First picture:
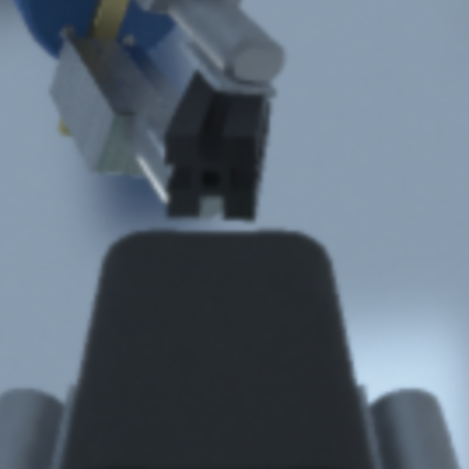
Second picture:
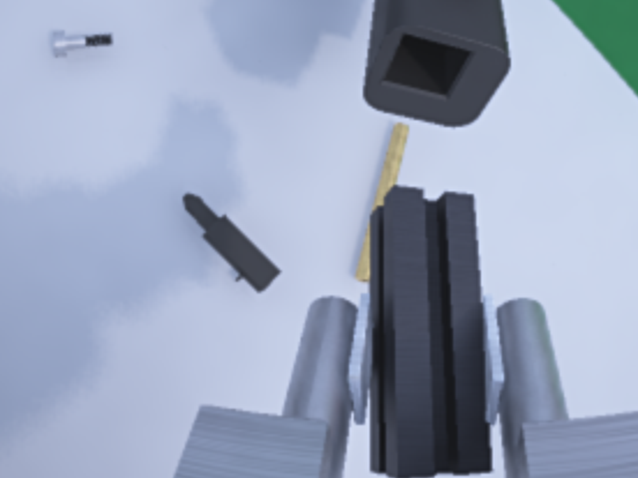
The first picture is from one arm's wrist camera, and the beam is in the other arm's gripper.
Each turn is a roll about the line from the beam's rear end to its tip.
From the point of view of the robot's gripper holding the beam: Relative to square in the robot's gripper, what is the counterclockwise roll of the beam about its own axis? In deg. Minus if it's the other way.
-20
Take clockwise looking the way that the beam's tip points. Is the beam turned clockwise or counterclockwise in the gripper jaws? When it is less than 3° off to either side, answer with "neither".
clockwise
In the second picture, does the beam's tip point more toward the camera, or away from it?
away
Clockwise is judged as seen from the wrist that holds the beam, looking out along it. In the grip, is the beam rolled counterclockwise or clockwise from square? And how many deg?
clockwise, 20°
